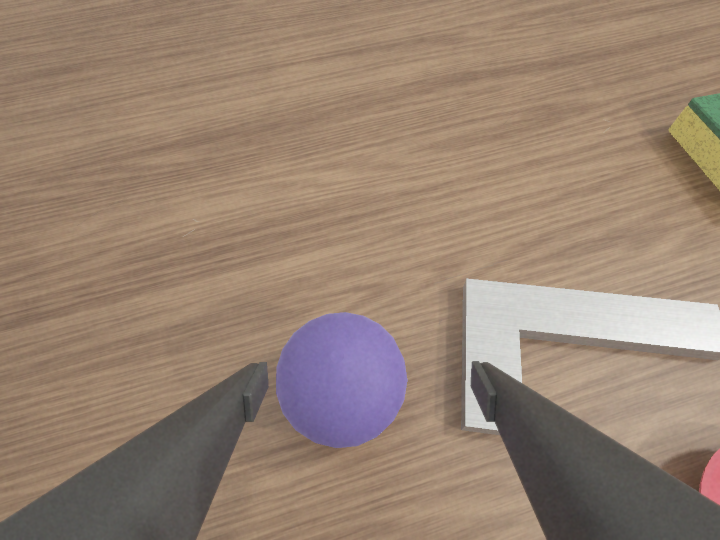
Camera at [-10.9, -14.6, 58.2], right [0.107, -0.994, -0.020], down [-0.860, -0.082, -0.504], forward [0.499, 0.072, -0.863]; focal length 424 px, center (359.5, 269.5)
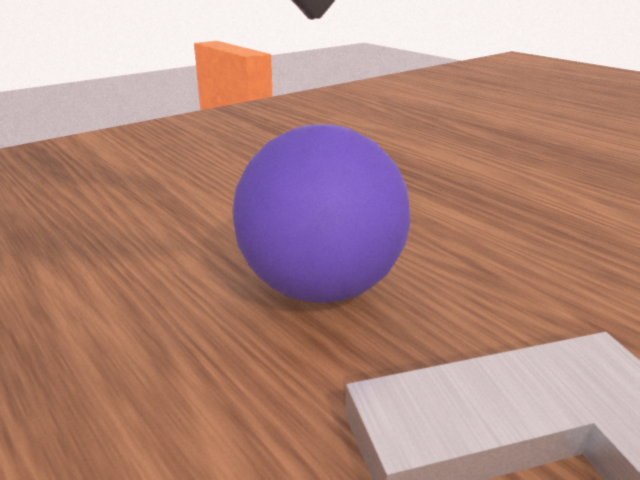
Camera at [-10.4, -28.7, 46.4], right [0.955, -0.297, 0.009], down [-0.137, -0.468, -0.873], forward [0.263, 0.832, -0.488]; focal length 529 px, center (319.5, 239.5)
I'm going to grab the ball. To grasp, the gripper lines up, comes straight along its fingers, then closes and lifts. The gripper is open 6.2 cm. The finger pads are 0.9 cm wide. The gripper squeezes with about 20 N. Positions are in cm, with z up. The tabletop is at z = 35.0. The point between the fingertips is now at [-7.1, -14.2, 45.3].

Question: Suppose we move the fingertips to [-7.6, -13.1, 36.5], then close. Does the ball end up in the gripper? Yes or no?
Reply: No

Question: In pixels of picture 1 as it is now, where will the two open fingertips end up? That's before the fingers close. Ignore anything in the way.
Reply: [280, 436] and [409, 436]

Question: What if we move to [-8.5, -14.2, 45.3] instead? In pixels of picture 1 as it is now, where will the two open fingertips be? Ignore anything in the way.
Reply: [258, 420] and [471, 420]

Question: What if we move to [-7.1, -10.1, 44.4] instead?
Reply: [154, 369] and [339, 369]
